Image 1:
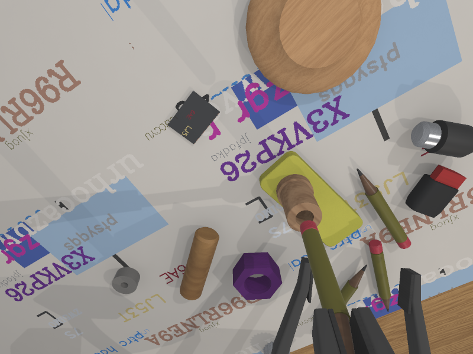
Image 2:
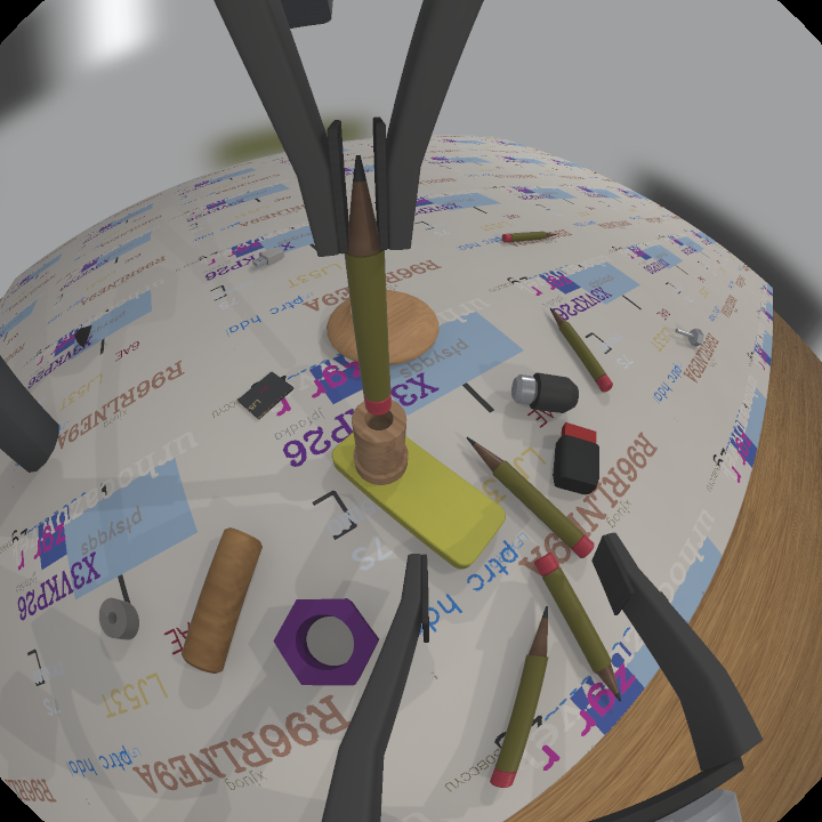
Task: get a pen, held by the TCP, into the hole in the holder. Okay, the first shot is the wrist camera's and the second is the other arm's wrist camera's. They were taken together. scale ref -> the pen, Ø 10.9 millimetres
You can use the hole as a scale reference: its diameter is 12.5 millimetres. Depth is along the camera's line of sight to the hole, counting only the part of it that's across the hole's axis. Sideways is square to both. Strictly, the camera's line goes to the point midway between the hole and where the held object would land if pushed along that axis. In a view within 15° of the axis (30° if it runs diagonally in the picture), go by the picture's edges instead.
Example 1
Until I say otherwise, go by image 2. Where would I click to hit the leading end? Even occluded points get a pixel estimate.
(378,405)

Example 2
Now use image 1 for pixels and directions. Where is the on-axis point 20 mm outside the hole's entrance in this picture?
(311,236)

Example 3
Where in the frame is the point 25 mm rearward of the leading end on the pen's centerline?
(316,252)

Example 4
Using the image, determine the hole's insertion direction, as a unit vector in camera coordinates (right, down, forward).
[-0.02, -0.45, 0.89]

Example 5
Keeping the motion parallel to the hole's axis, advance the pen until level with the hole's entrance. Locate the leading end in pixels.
(304,218)

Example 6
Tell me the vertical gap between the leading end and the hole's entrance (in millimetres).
9 mm

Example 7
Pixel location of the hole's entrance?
(304,217)

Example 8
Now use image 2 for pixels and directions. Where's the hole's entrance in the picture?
(379,418)

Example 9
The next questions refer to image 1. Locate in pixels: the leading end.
(307,226)

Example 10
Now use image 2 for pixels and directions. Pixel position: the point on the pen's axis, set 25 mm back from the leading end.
(374,363)

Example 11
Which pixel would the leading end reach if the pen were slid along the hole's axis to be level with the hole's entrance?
(379,418)

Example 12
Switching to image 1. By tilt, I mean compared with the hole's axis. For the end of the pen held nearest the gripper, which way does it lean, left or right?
left

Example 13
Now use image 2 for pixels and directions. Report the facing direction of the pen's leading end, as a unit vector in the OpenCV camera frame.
[-0.01, 0.59, 0.81]

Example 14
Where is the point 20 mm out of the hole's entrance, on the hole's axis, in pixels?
(377,388)

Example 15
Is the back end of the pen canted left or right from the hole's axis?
Left

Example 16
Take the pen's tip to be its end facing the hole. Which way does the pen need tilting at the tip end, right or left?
Left
